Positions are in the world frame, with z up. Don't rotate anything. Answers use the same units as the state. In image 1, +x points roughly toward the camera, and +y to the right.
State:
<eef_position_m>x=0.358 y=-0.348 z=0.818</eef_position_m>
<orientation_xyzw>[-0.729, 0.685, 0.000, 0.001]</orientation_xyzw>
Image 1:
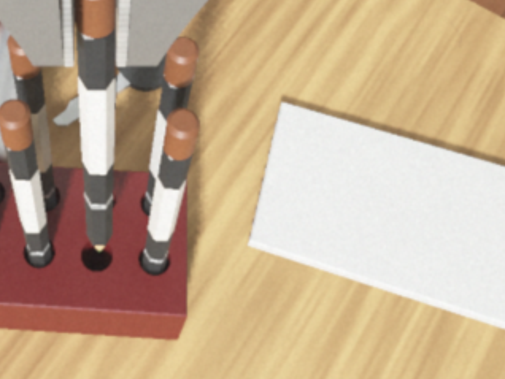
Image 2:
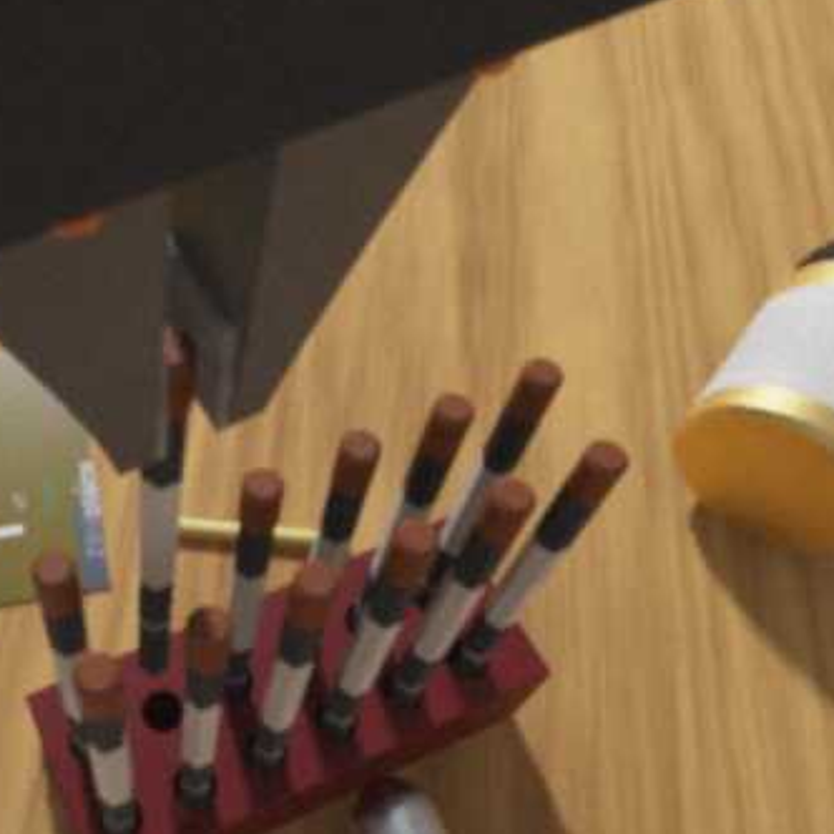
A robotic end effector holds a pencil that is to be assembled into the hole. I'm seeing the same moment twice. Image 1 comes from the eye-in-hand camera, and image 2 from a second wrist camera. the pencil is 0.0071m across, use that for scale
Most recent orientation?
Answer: [-0.729, 0.685, 0.000, 0.001]
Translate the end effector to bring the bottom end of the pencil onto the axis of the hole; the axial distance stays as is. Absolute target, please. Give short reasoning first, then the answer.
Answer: Now at x=0.358 y=-0.348 z=0.818
Move by x=-0.003 y=-0.001 z=0.000
x: 0.358 - 0.003 = 0.355
y: -0.348 - 0.001 = -0.349
z: 0.818 + 0.000 = 0.818
Answer: x=0.355 y=-0.349 z=0.818
